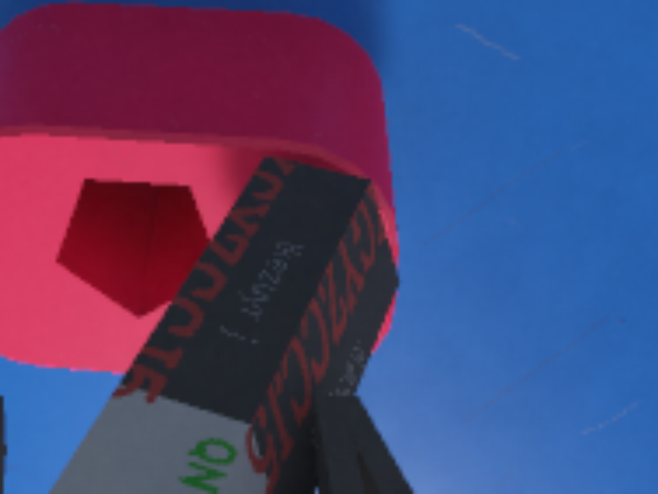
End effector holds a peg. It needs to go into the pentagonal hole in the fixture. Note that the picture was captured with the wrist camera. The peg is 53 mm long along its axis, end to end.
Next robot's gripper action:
Tilt the peg's tail end 17° right and 3° to the far side, pivoting on its leading end. Shift the peg 1.70 cm left and 0.59 cm to the far side. Then guide it straight in.
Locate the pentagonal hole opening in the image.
(137, 244)
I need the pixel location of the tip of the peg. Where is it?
(318, 227)
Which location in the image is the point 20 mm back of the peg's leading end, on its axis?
(248, 360)
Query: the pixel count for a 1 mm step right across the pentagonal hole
10.3
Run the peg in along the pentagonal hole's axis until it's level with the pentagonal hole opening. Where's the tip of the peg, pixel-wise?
(318, 213)
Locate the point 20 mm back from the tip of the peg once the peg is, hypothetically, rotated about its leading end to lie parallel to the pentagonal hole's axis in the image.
(321, 387)
